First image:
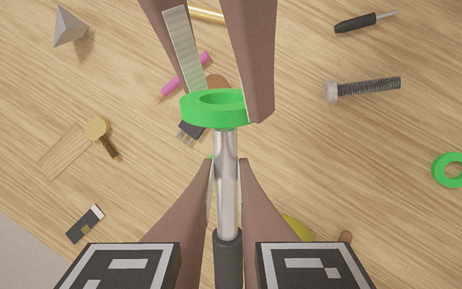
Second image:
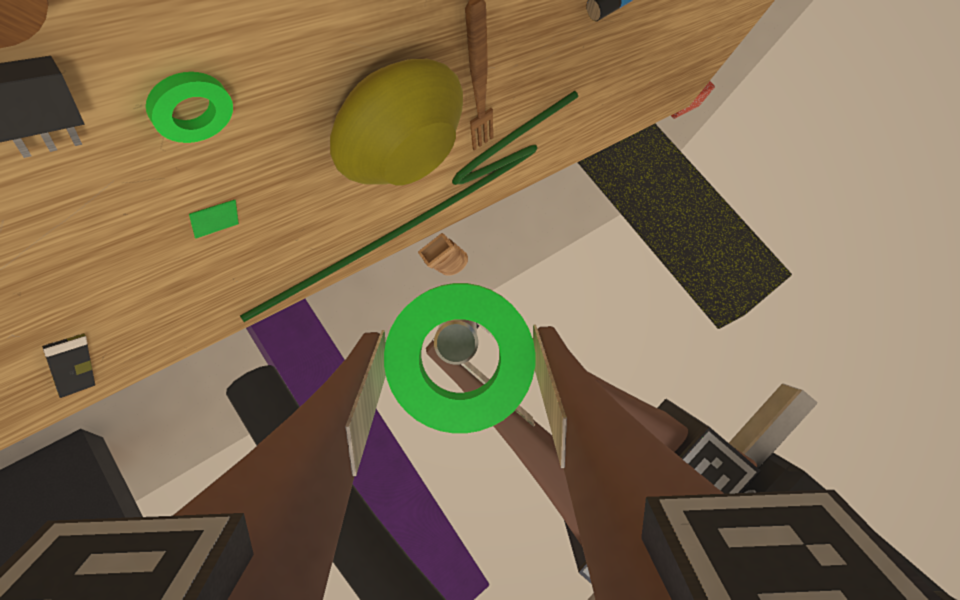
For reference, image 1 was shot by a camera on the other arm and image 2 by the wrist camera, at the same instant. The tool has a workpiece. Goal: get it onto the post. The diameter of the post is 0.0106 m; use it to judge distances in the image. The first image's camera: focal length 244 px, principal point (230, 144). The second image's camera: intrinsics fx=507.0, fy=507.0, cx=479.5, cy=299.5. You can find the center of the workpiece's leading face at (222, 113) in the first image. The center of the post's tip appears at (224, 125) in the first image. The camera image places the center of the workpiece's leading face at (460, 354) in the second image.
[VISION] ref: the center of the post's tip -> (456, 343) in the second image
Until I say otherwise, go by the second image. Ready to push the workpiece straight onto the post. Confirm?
Yes. It's lined up and straight, so guide it straight on.
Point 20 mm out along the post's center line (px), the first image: (223, 74)
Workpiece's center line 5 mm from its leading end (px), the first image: (222, 100)
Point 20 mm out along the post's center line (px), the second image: (453, 360)
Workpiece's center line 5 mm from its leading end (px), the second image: (460, 358)
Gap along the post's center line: 6 mm
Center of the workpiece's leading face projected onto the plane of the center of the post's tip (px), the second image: (460, 349)
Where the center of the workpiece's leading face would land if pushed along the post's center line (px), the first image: (223, 126)
